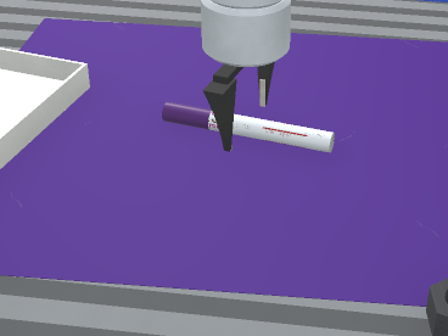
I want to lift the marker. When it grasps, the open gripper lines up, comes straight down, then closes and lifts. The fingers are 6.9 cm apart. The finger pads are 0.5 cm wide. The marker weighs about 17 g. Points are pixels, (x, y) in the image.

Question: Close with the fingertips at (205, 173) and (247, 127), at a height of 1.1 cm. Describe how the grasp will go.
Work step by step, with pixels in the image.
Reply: Way in: a finger hits the marker at (246, 121).
Answer: A finger hits the marker on the way in.
